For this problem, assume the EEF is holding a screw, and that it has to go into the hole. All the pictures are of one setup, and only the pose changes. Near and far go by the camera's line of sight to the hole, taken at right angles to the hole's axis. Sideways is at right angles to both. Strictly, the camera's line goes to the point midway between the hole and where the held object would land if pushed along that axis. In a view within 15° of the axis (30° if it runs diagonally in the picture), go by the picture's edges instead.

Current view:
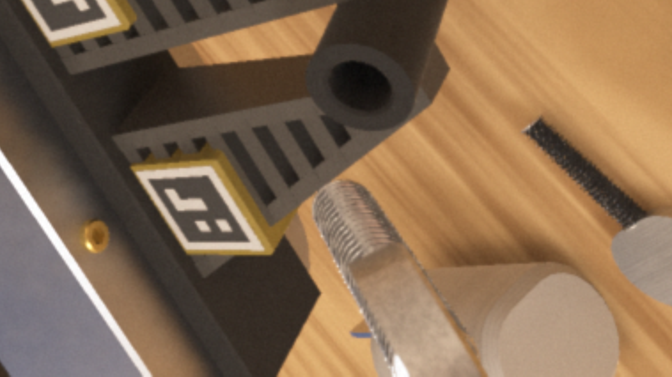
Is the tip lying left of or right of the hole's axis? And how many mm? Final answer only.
3 mm right

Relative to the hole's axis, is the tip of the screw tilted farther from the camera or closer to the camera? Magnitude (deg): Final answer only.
28° farther

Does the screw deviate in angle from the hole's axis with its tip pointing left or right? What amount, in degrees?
20° left

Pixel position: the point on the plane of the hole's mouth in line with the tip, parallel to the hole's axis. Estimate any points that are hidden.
(388, 85)

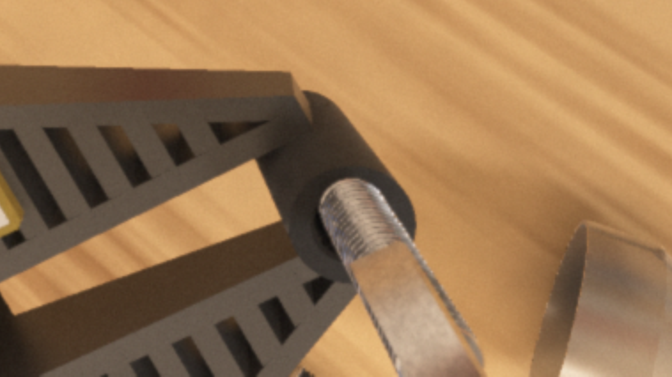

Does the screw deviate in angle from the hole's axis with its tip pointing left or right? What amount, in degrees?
1° right

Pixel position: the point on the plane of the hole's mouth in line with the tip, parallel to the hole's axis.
(350, 206)

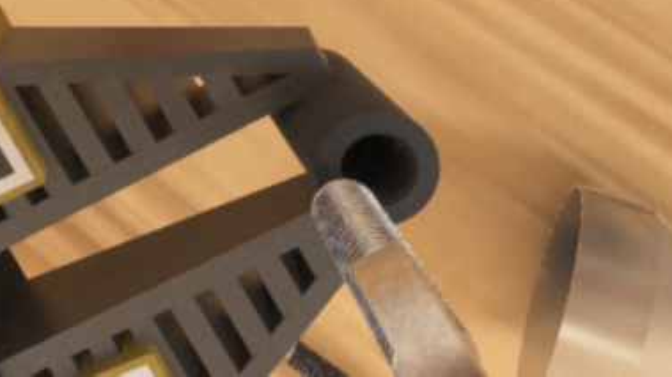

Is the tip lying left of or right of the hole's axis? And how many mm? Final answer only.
4 mm left

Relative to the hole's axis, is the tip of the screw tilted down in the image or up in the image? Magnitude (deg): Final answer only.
0°

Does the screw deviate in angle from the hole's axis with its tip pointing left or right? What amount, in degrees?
2° right

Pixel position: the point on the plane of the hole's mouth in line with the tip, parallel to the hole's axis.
(335, 196)

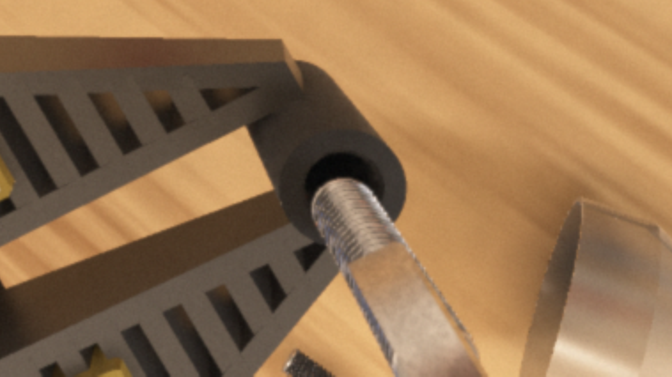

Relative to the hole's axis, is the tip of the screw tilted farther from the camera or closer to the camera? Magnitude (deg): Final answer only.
0°

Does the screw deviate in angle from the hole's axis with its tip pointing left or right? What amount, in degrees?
0°

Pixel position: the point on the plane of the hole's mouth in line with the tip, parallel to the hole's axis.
(342, 206)

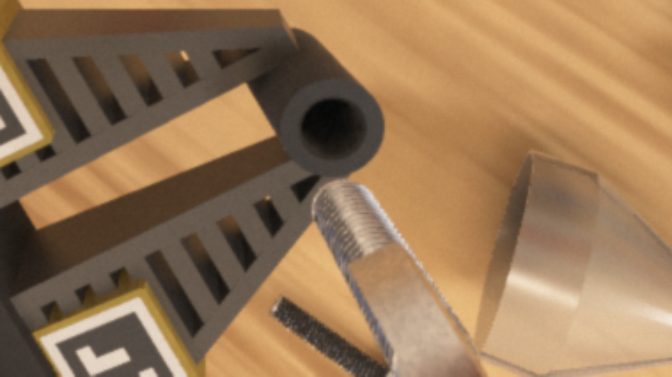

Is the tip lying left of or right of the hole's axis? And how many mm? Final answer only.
4 mm left

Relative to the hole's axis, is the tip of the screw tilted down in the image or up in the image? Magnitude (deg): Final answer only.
1° down

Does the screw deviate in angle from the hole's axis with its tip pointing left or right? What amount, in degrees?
2° right

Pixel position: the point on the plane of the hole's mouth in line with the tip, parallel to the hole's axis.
(292, 130)

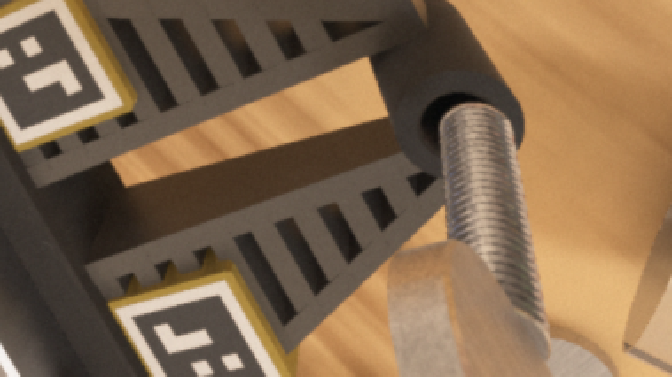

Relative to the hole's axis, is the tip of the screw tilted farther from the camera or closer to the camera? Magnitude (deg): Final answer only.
3° closer

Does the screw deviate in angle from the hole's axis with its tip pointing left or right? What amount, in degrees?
11° right

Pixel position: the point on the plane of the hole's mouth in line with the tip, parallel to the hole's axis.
(456, 94)

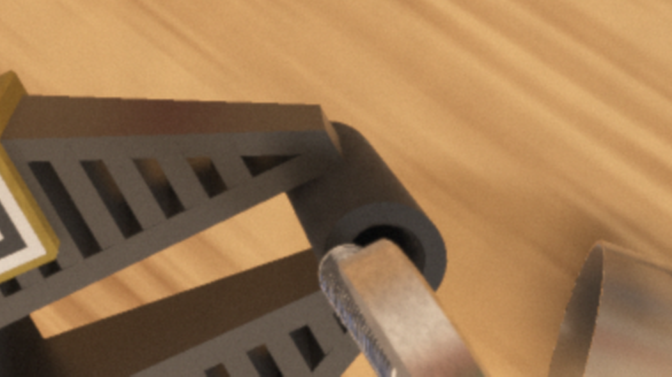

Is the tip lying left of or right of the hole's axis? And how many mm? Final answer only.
4 mm left

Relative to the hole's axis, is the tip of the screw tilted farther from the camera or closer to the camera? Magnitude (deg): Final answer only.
10° farther

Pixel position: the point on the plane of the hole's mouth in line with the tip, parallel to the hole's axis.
(342, 260)
